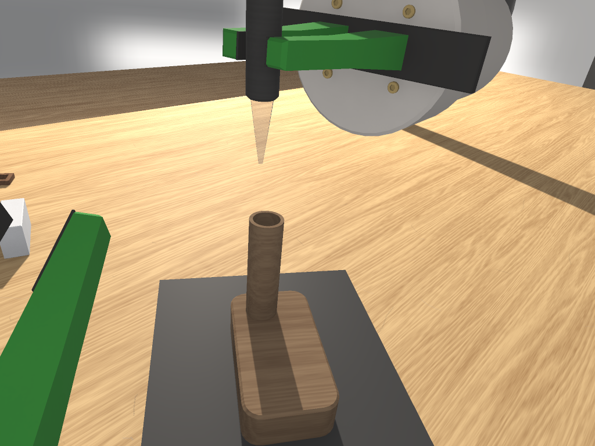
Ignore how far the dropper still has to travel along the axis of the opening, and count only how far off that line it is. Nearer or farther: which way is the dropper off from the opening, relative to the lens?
Nearer
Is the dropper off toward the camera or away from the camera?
toward the camera
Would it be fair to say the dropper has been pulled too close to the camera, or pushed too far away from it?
pulled
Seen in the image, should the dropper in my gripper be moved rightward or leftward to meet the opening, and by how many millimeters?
Rightward, 3.5 mm
